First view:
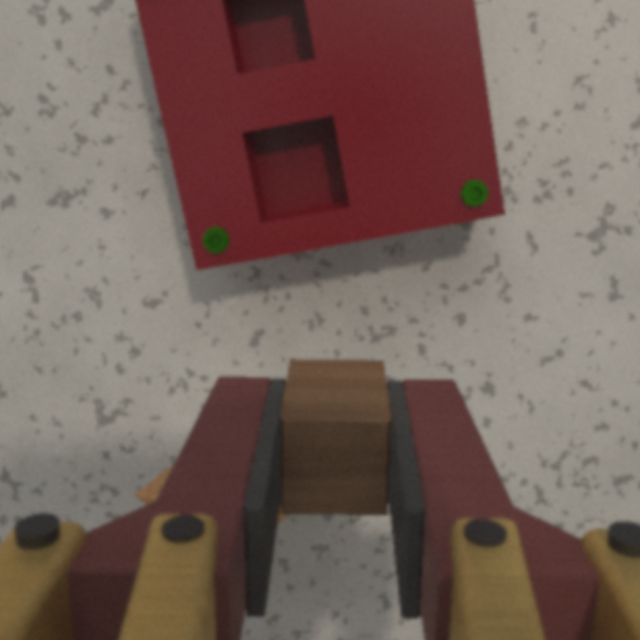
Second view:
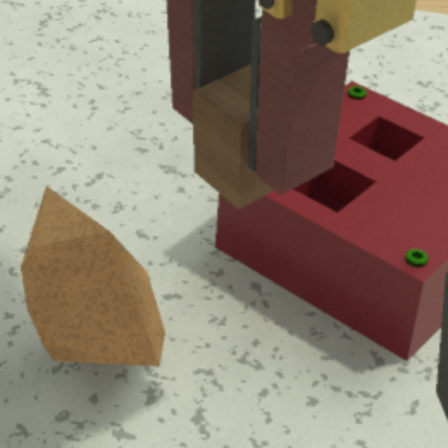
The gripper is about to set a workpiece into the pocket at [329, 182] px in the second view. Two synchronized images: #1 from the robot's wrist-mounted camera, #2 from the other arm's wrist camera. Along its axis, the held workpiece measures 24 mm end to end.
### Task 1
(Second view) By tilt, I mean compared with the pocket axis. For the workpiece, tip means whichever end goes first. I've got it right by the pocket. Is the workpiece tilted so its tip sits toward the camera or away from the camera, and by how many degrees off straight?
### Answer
Tip away from the camera, 4°
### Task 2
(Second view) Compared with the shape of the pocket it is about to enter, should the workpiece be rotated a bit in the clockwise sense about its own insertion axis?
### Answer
No
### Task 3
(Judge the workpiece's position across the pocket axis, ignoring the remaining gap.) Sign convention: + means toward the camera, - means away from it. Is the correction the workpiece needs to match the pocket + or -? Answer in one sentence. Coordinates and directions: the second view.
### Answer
The correction is -.
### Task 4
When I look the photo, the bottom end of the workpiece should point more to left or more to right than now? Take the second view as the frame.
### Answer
left
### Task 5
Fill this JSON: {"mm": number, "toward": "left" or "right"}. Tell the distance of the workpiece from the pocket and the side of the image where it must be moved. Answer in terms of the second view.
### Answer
{"mm": 20.8, "toward": "right"}
